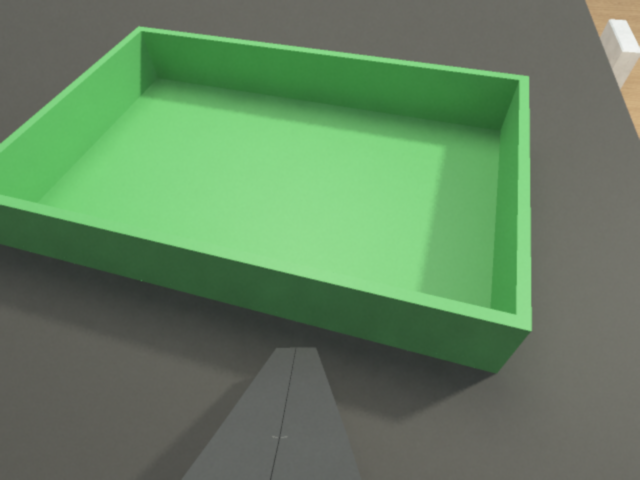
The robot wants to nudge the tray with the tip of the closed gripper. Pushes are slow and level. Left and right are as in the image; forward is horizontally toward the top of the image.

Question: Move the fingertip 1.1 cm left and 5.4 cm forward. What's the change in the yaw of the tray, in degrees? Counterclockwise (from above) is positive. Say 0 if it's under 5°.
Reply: 0

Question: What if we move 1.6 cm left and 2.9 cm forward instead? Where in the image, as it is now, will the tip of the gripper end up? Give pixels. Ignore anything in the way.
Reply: (255, 284)
